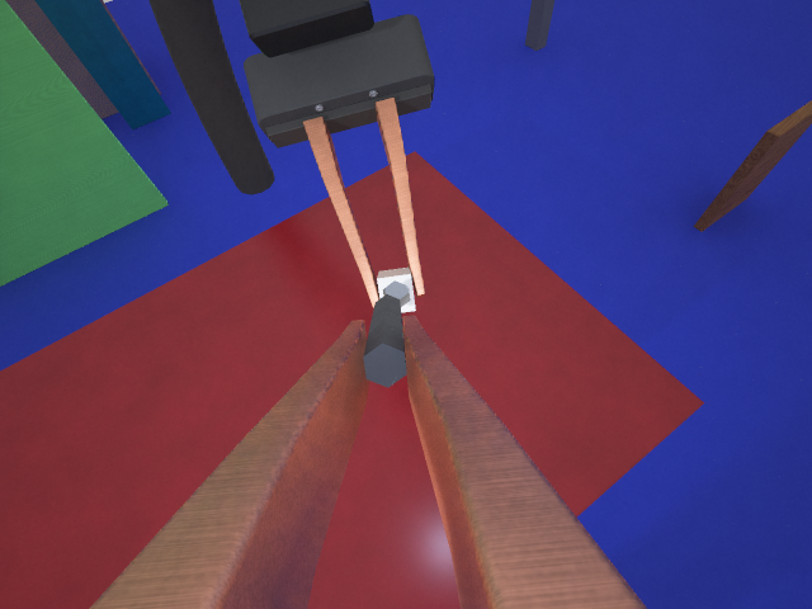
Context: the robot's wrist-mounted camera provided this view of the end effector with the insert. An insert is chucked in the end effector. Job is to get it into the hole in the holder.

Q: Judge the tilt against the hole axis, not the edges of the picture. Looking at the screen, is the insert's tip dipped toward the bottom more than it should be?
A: Yes
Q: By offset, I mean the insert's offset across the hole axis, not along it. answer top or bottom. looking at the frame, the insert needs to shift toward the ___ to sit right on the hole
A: top
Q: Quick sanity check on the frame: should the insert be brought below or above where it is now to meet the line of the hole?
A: Above
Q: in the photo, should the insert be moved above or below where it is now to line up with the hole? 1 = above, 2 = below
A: 1
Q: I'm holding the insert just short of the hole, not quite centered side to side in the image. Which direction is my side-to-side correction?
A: Rightward.
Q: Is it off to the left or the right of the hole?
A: left
